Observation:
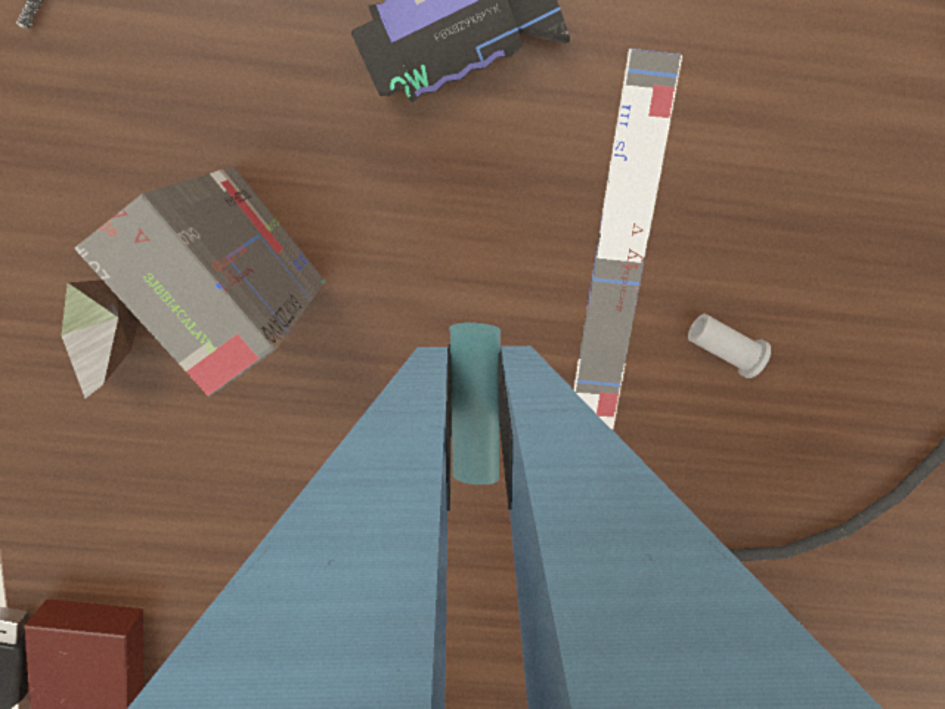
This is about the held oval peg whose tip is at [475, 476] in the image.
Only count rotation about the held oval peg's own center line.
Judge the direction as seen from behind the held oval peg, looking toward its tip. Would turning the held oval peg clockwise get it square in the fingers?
no
